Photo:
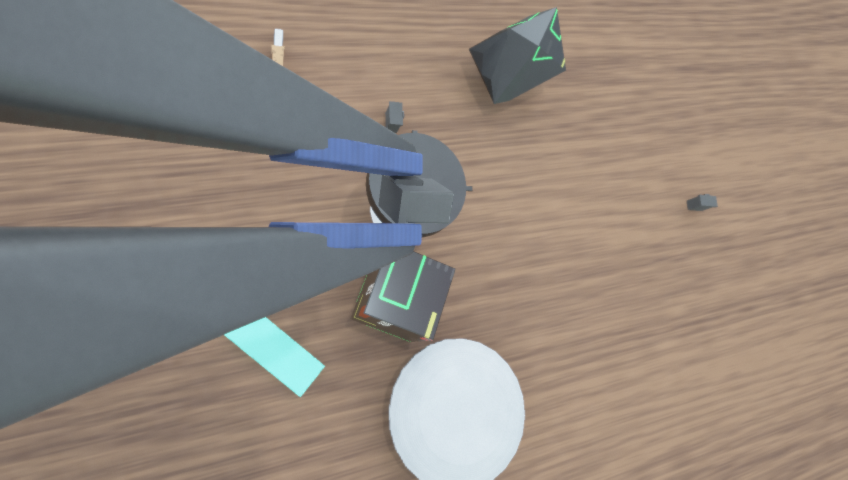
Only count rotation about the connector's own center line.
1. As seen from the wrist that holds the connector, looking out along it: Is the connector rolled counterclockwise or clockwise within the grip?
Clockwise
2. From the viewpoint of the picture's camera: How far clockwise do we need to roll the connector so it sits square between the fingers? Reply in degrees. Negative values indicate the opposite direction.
-19
